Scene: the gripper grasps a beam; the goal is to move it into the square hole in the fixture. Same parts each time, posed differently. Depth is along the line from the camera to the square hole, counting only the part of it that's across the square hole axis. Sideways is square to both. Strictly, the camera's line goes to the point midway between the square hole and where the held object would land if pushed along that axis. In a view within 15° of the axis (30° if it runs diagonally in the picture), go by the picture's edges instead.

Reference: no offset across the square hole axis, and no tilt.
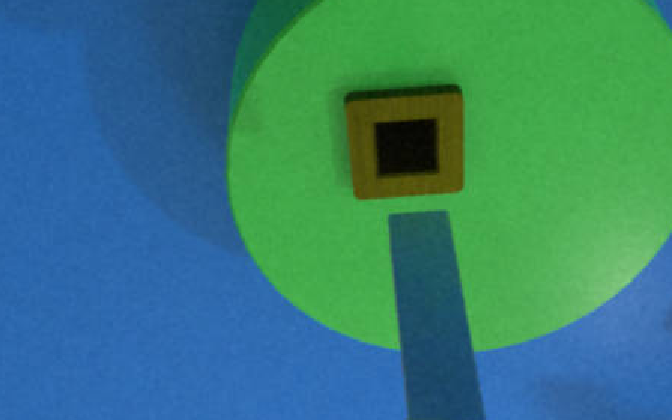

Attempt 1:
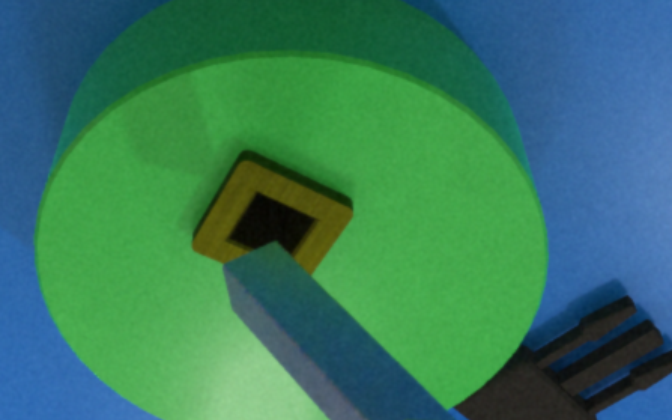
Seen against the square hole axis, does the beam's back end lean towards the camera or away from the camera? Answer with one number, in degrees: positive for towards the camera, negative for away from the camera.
6
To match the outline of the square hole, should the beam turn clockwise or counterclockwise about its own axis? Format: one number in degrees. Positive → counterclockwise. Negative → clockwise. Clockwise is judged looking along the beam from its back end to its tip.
-35
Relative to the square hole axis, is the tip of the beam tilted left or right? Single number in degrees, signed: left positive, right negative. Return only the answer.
30
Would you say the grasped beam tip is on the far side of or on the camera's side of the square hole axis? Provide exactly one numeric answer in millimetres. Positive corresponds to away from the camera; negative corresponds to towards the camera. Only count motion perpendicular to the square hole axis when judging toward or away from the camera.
-1
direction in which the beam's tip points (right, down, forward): [-0.59, -0.57, 0.57]
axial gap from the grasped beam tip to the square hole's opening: 14 mm

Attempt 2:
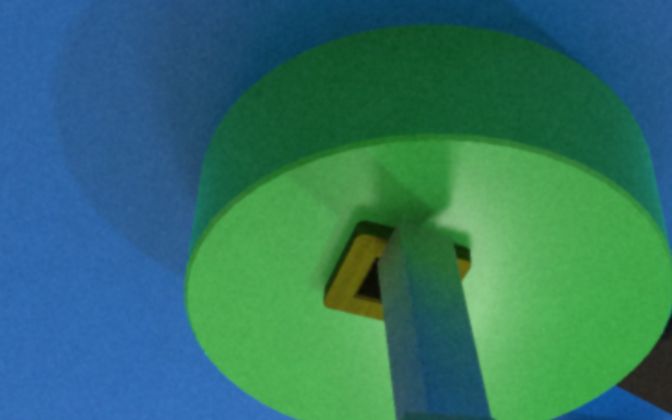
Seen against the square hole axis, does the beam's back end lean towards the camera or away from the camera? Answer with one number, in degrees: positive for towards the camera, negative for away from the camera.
13
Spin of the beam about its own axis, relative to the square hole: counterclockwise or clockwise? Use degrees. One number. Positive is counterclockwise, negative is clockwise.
-4
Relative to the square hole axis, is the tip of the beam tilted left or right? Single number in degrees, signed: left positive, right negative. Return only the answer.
5
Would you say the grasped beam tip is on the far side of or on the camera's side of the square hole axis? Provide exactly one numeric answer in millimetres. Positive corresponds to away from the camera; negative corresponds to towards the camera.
-11
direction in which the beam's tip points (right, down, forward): [-0.11, -0.68, 0.73]
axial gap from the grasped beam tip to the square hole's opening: 1 mm

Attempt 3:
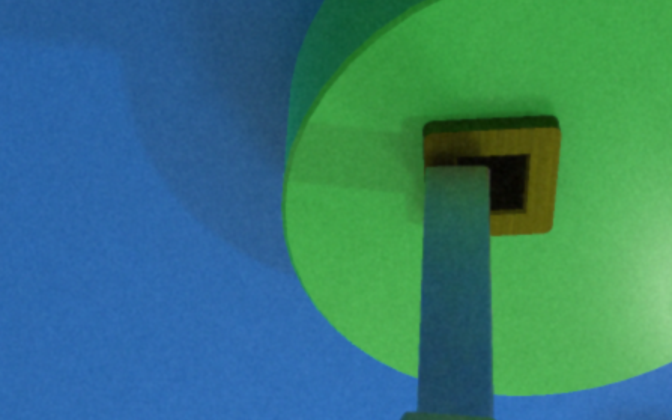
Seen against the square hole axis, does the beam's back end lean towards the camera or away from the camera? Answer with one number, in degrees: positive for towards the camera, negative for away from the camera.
-5
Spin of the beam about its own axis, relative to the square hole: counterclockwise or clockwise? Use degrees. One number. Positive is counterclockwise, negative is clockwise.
0
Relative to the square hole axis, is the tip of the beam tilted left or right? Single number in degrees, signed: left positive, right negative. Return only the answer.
-5
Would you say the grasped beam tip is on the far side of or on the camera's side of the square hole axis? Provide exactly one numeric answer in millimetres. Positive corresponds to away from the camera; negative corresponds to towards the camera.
-1
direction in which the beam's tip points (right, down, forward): [0.02, -0.81, 0.58]
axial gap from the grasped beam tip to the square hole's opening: 1 mm

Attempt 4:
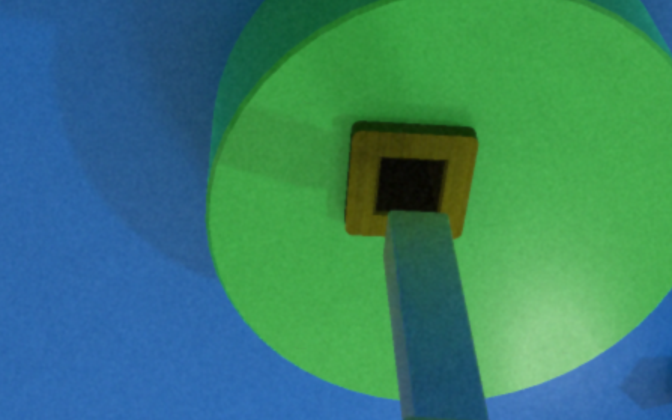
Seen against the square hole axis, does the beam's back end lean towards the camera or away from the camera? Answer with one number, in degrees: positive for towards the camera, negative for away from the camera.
0
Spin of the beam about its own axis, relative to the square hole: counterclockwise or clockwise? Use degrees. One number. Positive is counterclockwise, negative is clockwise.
-1
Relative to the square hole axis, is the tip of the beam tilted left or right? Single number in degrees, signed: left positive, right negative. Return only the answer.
0
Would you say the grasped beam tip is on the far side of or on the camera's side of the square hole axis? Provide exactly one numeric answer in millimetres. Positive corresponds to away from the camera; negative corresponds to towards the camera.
2
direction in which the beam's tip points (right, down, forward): [-0.10, -0.71, 0.69]
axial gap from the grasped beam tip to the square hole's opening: 11 mm

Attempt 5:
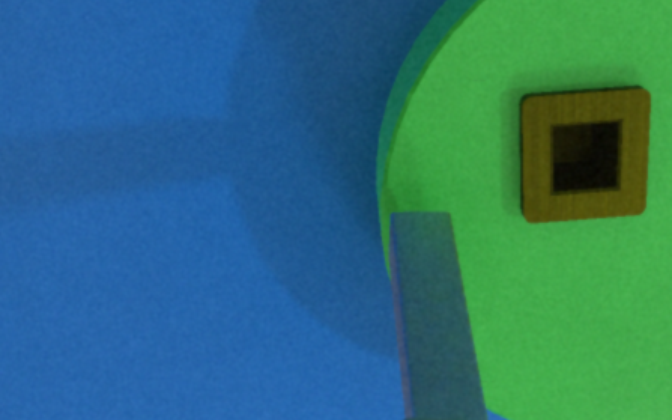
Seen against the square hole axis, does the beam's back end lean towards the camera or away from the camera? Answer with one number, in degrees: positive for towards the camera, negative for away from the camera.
-18
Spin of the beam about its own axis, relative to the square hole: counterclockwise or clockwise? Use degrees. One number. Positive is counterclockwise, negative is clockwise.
-5
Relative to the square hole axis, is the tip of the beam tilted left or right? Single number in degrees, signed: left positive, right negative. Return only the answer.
-8
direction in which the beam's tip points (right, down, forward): [-0.09, -0.72, 0.69]
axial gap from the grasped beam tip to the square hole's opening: 4 mm

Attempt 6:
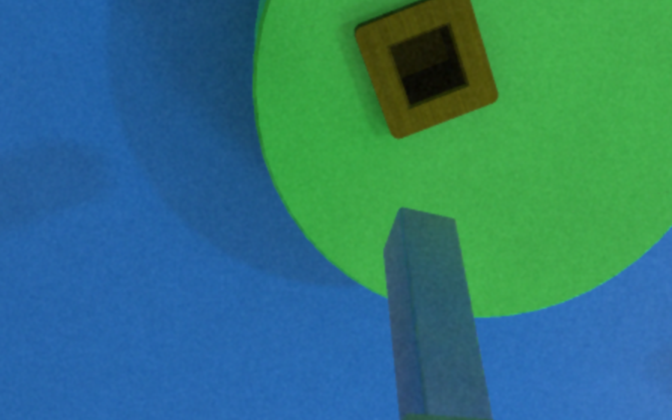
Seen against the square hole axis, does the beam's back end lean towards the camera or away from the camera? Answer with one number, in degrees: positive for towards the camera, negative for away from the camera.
-13
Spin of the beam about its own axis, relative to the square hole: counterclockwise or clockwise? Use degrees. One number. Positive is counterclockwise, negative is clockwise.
-36
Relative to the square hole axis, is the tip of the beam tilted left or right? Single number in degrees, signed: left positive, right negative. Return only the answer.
-8
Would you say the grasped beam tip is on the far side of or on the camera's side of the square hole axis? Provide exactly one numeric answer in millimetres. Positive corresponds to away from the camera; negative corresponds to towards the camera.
17
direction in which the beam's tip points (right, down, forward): [-0.09, -0.72, 0.69]
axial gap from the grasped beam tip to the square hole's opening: 28 mm

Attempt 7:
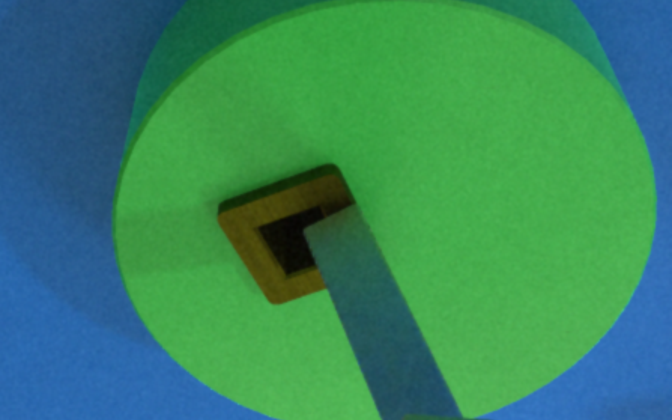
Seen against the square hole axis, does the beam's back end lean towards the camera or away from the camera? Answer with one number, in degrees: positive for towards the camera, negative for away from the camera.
-1
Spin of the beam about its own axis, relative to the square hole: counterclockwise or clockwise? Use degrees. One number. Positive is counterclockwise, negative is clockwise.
-1
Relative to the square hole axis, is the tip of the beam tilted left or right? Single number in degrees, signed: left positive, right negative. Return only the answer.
14
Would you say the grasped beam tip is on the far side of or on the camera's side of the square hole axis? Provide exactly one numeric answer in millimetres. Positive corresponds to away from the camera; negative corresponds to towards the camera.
-2
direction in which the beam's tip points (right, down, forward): [-0.33, -0.70, 0.64]
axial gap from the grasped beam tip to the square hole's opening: 2 mm
